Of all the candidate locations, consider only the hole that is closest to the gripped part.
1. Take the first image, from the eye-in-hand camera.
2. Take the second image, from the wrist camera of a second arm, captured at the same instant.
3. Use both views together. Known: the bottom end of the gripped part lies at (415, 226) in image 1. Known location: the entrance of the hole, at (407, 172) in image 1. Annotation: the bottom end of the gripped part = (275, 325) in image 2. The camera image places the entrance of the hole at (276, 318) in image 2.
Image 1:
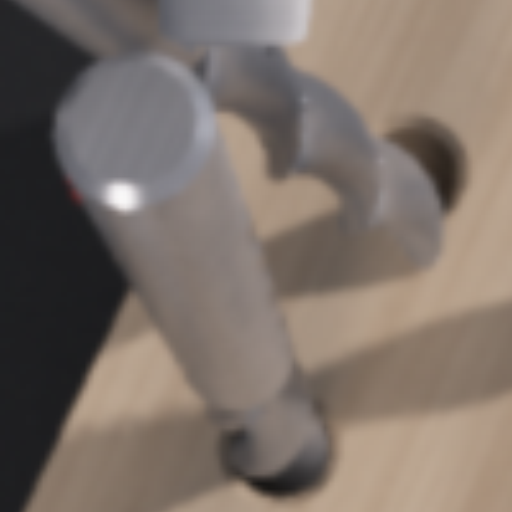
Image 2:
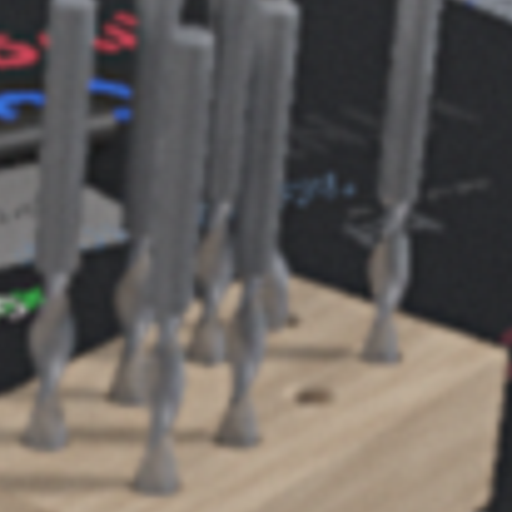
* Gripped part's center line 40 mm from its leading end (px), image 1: (155, 16)
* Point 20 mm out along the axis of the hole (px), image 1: (392, 41)
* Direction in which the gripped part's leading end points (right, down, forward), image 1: [0.39, 0.11, 0.92]
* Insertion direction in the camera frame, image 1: [0.18, 0.18, 0.97]
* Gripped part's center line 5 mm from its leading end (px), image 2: (270, 291)
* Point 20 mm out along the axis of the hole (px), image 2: (290, 177)
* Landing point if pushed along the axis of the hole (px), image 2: (275, 328)
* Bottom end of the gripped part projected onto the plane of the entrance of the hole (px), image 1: (415, 228)

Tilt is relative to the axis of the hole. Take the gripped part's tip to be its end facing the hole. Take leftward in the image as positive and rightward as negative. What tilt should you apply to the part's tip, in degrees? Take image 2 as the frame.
12°

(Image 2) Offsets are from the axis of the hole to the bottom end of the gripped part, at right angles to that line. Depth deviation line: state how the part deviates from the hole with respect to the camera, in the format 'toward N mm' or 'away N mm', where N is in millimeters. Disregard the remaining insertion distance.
toward 3 mm

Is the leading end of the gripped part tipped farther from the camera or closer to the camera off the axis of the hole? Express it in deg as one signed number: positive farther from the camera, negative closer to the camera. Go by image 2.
2

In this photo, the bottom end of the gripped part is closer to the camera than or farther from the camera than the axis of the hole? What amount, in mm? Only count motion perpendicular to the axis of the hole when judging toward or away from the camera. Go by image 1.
Closer, 3 mm

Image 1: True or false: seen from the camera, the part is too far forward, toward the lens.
True

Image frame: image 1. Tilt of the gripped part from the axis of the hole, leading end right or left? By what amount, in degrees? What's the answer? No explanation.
Right, 12 deg

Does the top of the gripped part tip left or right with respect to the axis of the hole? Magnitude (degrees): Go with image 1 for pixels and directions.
Left, 12 deg
